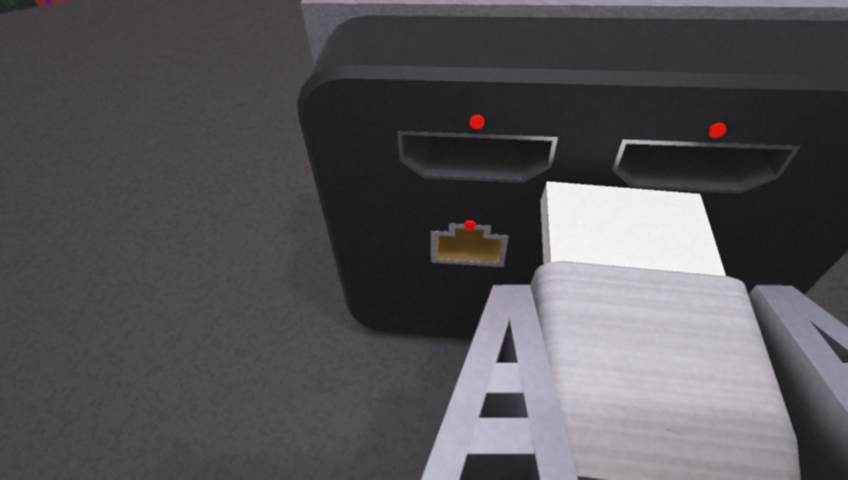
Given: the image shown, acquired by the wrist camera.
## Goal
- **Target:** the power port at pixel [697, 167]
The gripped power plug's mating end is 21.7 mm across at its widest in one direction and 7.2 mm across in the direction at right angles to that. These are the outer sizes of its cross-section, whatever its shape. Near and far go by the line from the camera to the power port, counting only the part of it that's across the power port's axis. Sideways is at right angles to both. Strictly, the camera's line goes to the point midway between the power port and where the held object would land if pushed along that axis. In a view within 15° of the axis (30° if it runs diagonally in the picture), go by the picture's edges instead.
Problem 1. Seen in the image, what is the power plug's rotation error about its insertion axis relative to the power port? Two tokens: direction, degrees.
clockwise 2

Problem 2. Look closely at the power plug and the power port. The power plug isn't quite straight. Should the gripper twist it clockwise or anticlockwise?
anticlockwise

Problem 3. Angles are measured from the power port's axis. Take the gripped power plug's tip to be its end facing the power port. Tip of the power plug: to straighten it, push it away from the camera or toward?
Away

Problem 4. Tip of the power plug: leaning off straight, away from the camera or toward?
Toward

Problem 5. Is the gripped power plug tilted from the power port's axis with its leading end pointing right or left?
Right

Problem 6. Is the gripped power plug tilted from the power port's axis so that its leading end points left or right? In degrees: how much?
3° right
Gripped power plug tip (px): (613, 202)
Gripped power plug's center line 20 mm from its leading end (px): (634, 322)
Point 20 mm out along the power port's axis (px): (744, 275)
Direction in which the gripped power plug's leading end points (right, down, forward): [0.12, -0.80, 0.58]
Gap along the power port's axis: 3.2 mm
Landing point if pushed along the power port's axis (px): (610, 188)
